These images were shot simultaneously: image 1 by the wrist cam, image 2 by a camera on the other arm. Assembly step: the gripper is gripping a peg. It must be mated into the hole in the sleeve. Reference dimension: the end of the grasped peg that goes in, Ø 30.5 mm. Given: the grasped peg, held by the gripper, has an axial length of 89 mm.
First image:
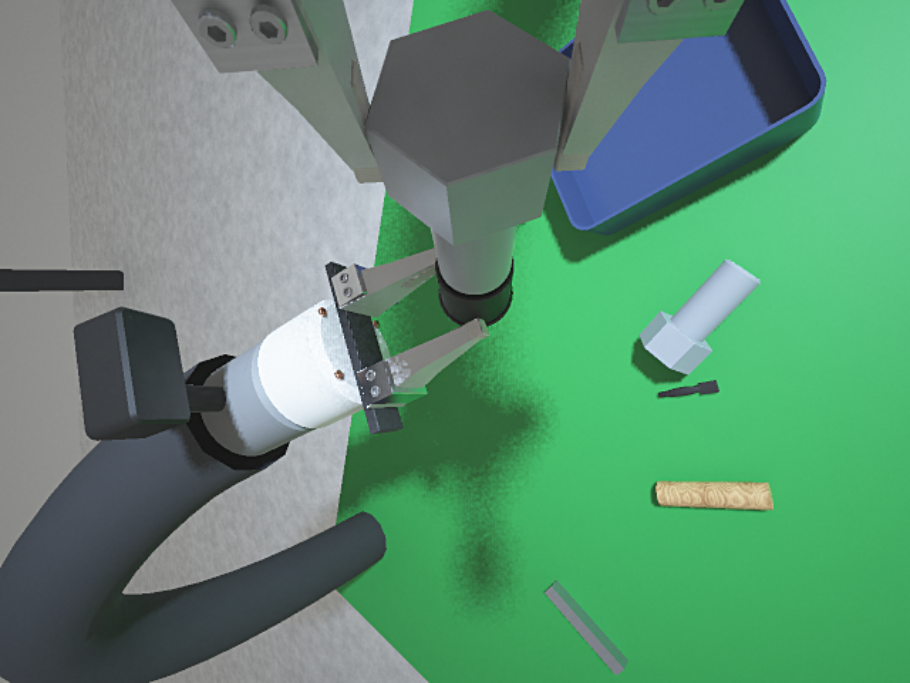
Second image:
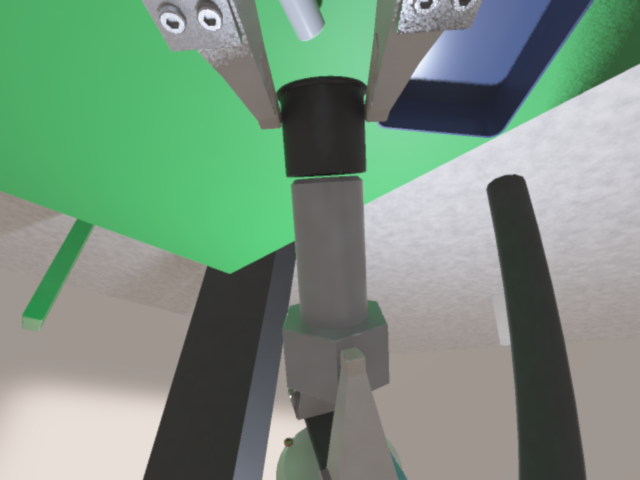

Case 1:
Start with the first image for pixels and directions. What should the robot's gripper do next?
It's lined up and straight, so push it straight in.
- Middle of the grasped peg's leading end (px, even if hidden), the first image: (474, 262)
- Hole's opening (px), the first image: (474, 264)
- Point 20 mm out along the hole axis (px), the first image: (473, 241)
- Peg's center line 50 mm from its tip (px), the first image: (472, 191)
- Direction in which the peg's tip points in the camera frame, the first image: [0.06, 0.28, 0.96]
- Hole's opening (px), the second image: (326, 174)
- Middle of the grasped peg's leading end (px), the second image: (326, 177)
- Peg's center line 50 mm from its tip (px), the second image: (332, 290)
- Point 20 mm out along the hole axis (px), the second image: (328, 222)
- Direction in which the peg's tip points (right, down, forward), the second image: [-0.06, -0.98, -0.17]
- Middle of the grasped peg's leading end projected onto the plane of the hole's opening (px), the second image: (326, 174)
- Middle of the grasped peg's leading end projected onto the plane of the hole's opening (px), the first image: (475, 264)

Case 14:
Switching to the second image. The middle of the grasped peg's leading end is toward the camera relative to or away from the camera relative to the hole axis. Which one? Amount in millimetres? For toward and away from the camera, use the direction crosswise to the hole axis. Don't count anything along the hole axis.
0 mm
